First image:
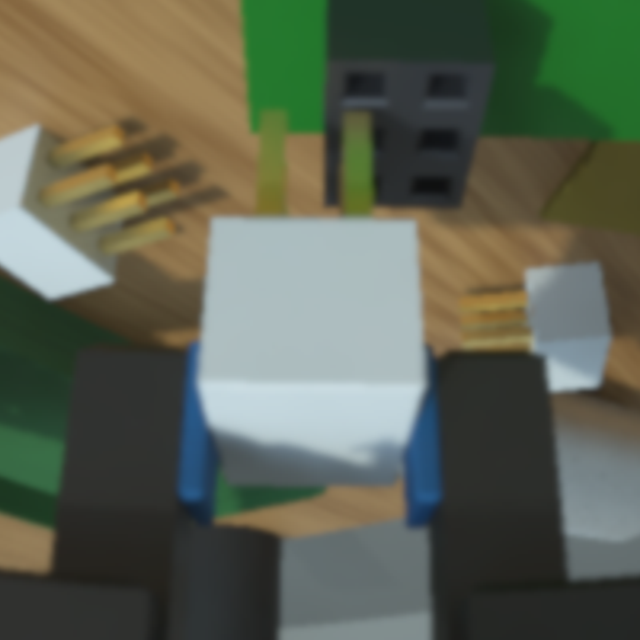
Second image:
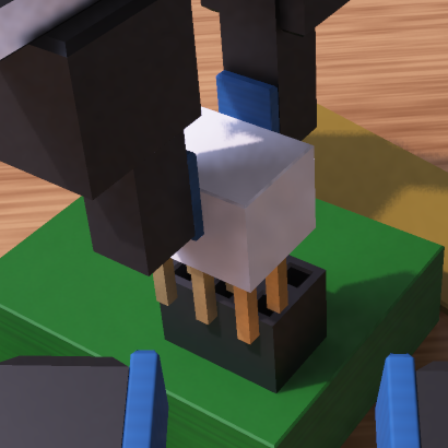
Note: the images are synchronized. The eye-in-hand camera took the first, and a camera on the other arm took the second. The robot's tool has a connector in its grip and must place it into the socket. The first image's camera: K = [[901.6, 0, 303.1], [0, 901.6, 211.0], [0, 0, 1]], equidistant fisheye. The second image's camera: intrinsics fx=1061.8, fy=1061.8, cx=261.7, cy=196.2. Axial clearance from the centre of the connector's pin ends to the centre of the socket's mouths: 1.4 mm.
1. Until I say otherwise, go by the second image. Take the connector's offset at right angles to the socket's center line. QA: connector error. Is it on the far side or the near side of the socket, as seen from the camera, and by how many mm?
Near side, 9 mm

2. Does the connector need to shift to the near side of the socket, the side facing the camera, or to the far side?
far

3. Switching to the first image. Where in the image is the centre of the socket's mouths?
(401, 142)

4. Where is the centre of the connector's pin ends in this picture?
(314, 169)

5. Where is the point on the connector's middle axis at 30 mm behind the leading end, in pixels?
(310, 444)

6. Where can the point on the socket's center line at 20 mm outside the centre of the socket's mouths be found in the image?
(411, 315)

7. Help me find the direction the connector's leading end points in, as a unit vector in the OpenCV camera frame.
[0.02, -0.82, 0.57]

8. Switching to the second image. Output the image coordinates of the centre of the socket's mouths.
(240, 271)

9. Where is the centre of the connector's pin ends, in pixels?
(222, 302)

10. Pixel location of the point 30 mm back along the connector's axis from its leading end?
(207, 147)

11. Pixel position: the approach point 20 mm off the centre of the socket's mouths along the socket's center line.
(233, 174)

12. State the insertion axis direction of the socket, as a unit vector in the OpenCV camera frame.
[0.04, 0.79, 0.61]

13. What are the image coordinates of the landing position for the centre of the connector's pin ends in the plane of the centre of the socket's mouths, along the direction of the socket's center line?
(222, 309)

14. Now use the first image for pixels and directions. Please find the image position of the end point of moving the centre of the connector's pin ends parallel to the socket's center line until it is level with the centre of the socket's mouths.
(314, 158)

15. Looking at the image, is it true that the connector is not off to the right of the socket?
Yes

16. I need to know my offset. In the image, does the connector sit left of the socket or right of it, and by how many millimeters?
Left of it, 9 mm
